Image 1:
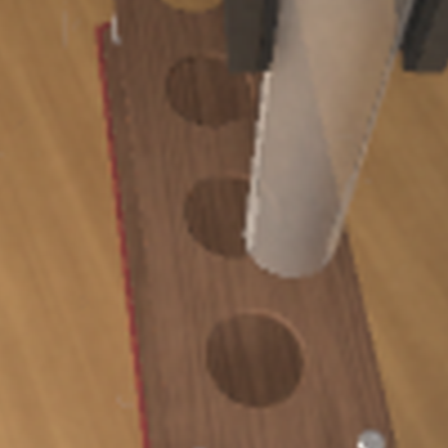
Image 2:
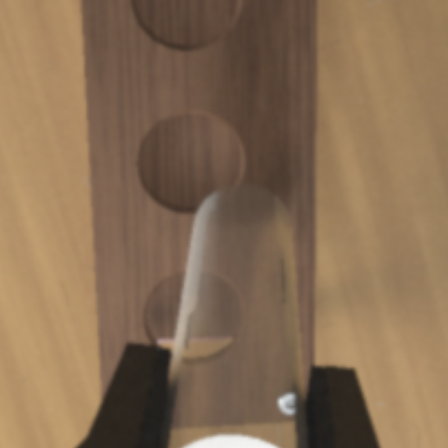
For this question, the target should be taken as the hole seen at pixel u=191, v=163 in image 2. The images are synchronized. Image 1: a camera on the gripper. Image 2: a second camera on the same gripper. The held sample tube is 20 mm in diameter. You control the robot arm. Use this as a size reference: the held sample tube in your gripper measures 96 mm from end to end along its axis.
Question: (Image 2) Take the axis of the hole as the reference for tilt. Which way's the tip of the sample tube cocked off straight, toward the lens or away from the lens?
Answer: Away
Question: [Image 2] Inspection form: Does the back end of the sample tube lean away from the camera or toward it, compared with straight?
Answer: The back end leans 2° toward the camera.
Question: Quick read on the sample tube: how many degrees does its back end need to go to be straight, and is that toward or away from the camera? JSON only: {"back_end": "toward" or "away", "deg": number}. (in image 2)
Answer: {"back_end": "away", "deg": 2}
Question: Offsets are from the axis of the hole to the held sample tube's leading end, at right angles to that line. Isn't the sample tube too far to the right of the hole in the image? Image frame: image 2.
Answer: Yes
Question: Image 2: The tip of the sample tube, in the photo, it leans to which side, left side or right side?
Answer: right
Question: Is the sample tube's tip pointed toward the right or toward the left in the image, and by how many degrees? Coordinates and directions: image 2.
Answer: Toward the right, 5°
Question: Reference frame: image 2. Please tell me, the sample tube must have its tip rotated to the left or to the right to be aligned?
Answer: To the left.
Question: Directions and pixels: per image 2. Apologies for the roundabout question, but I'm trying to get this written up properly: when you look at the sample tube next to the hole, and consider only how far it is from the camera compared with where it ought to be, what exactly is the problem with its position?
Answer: It's too far from the camera
